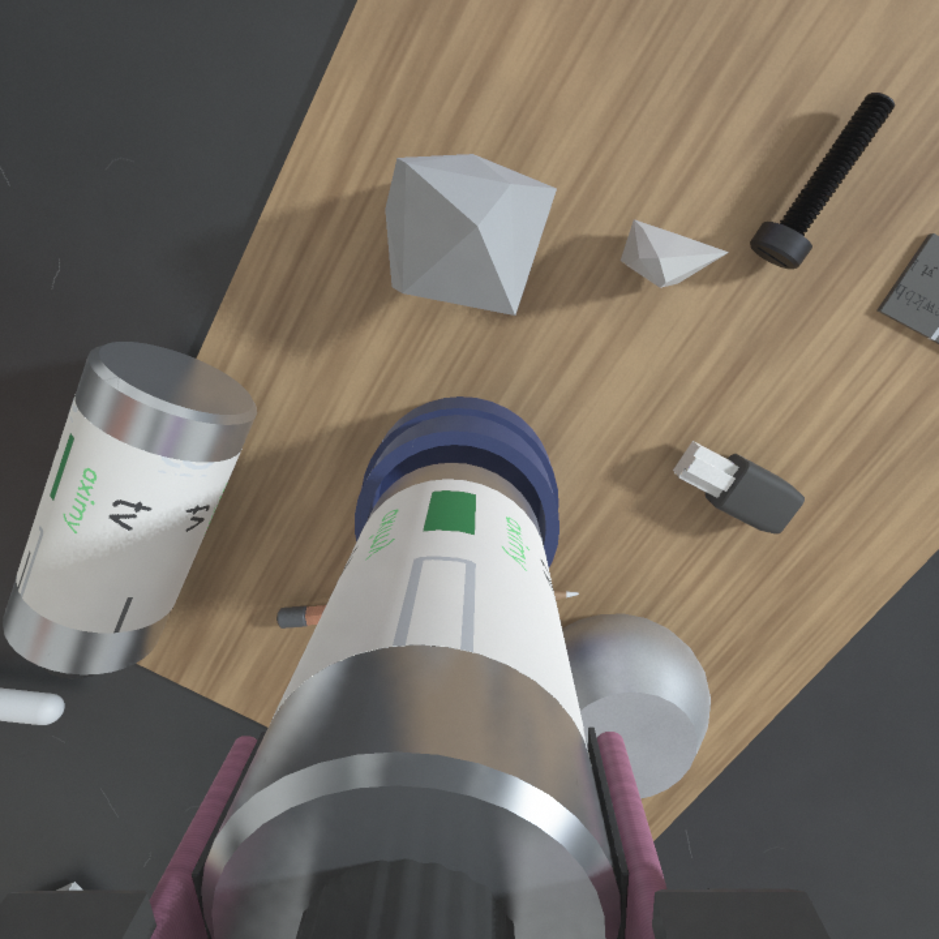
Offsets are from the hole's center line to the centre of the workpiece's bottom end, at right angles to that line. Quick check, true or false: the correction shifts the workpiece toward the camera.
False
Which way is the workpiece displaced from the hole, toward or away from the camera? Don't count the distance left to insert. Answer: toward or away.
toward
